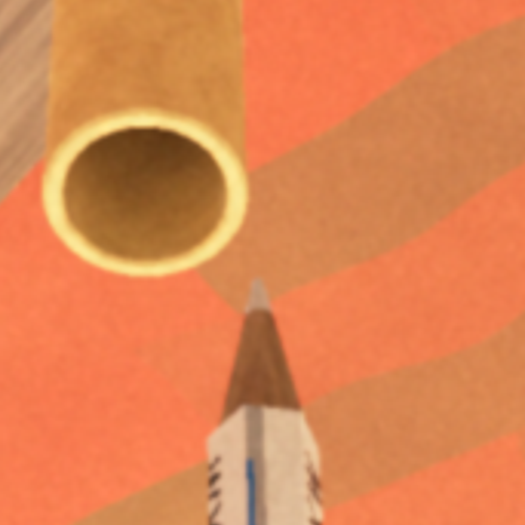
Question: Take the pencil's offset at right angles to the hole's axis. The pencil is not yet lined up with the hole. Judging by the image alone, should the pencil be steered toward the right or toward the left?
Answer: Toward the left

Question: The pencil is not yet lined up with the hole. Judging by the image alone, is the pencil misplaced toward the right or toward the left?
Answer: Toward the right

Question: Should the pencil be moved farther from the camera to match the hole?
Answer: No
